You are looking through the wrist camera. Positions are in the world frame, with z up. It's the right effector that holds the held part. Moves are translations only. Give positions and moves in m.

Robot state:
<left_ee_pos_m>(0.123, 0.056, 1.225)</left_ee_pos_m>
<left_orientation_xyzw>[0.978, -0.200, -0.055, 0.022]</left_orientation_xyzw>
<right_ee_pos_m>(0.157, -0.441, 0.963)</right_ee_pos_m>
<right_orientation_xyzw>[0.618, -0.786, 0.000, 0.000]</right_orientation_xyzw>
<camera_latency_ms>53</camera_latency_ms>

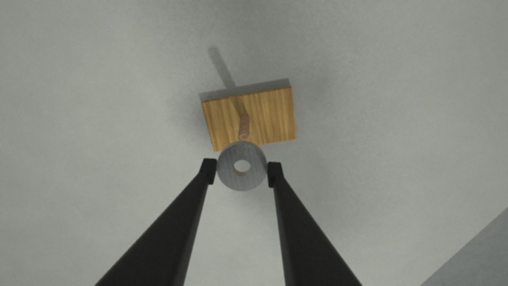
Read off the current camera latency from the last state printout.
53 ms
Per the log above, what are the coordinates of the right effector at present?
(0.157, -0.441, 0.963)
